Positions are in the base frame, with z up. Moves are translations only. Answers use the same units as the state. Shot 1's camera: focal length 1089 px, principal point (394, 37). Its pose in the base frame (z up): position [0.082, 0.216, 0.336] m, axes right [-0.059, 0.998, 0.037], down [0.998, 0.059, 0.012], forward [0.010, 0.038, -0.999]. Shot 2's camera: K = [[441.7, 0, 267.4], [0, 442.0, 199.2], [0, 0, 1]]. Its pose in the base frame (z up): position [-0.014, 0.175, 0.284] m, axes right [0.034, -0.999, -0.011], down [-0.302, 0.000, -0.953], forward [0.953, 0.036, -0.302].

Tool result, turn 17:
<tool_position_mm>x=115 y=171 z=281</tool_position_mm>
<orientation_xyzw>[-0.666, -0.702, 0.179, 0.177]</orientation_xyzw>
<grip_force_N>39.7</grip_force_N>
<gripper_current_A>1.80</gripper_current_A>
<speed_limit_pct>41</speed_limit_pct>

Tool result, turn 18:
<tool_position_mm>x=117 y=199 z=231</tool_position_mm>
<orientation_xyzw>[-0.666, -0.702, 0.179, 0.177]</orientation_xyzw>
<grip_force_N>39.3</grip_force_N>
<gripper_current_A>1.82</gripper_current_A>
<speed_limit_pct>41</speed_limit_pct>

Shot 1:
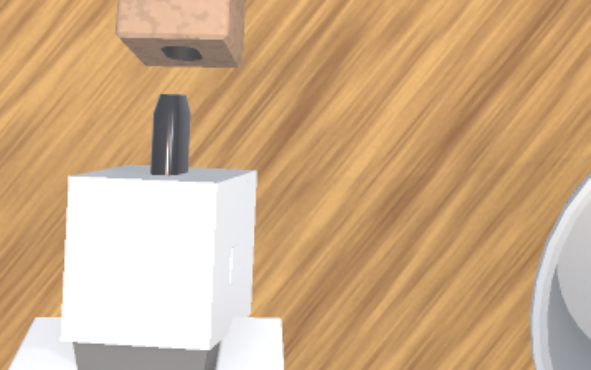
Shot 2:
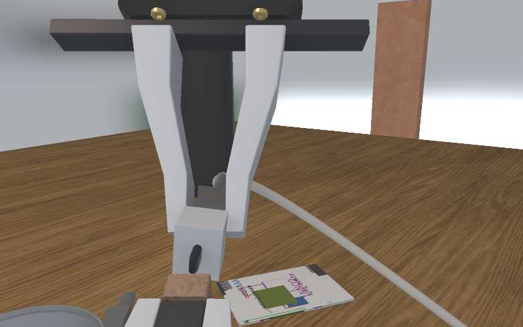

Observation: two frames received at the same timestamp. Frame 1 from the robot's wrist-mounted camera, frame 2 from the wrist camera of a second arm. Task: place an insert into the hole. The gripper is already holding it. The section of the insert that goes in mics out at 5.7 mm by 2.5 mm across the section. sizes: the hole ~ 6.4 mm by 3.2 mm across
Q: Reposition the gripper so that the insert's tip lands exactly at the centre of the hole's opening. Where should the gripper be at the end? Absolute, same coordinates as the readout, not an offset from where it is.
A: x=113 y=199 z=226
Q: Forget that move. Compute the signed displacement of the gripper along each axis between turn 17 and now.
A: x=2 y=28 z=-50
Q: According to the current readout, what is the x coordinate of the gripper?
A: 117 mm
